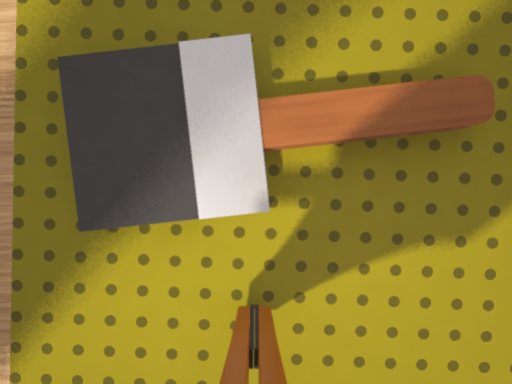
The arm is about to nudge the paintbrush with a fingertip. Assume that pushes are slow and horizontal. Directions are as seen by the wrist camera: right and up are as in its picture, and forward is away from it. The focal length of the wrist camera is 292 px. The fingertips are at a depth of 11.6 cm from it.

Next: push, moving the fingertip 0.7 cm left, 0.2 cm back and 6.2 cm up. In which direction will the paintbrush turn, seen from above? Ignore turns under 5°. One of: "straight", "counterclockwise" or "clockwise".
straight

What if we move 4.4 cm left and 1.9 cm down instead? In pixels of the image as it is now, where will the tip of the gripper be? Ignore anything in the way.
(144, 360)

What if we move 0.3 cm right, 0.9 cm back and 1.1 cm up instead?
(262, 294)
